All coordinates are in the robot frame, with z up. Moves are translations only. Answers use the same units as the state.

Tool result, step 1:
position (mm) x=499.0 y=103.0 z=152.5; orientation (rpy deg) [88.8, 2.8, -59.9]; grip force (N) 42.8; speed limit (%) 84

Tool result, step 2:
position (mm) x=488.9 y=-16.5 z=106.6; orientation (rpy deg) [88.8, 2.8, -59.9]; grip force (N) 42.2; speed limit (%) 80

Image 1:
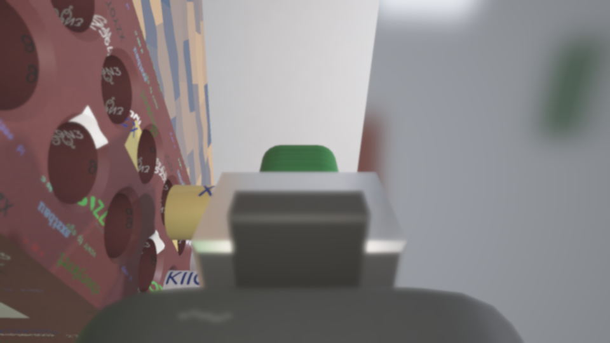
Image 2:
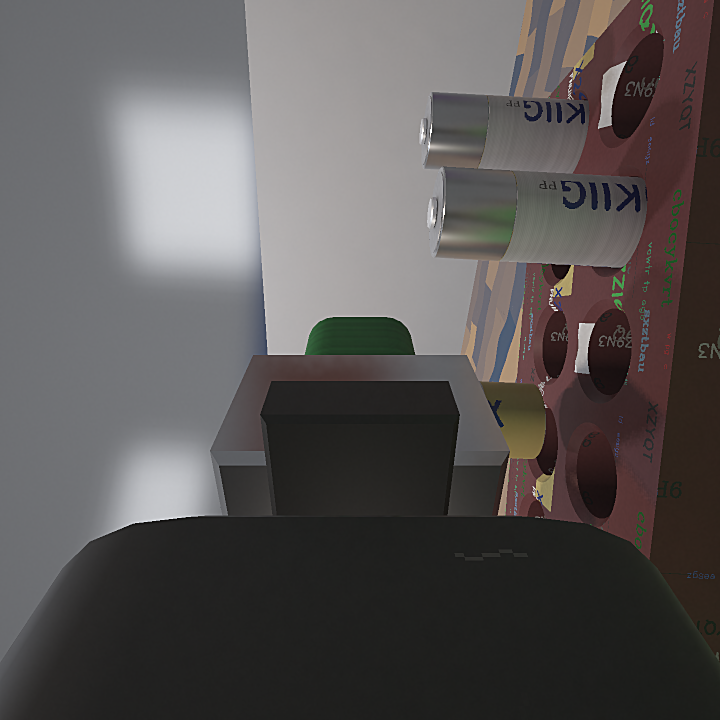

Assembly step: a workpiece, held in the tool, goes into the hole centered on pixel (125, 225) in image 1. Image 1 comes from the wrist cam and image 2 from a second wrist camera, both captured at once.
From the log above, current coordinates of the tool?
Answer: x=488.9 y=-16.5 z=106.6

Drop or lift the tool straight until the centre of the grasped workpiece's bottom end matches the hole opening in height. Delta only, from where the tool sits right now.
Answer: x=0.0 y=0.0 z=-9.3

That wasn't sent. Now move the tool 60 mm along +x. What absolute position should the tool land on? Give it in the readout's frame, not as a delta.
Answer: x=548.9 y=-16.5 z=106.6

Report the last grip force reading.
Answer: 42.2 N
